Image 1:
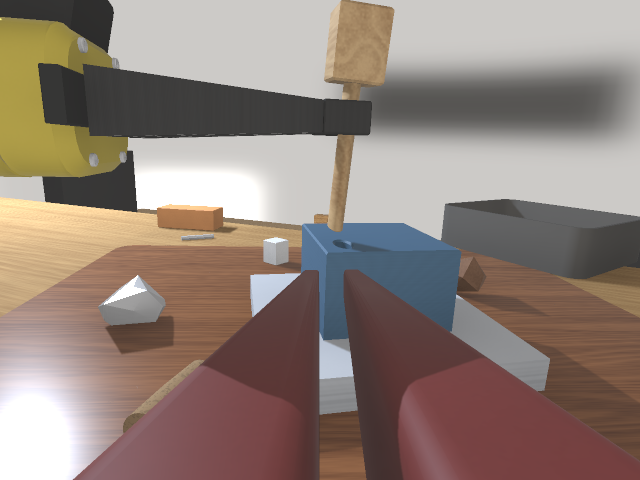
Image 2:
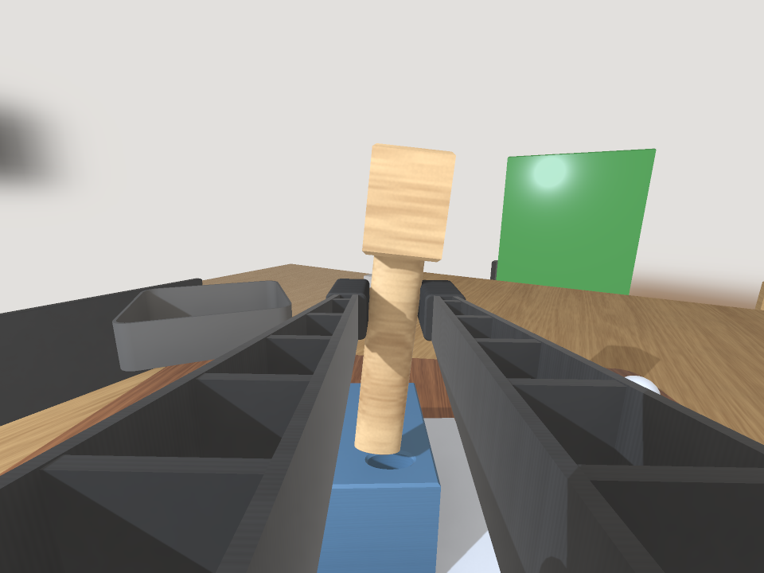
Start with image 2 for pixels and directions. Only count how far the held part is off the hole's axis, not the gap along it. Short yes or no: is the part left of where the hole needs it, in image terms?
Yes

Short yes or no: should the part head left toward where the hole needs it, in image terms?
No

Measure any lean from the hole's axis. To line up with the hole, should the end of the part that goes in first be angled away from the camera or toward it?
away

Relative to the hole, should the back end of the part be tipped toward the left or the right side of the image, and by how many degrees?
Toward the left side, 5.3 degrees

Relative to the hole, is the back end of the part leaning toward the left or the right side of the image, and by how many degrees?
Toward the right side, 5.3 degrees

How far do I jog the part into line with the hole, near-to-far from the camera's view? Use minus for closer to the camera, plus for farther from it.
+4 mm

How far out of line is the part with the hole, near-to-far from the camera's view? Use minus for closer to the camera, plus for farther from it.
-4 mm
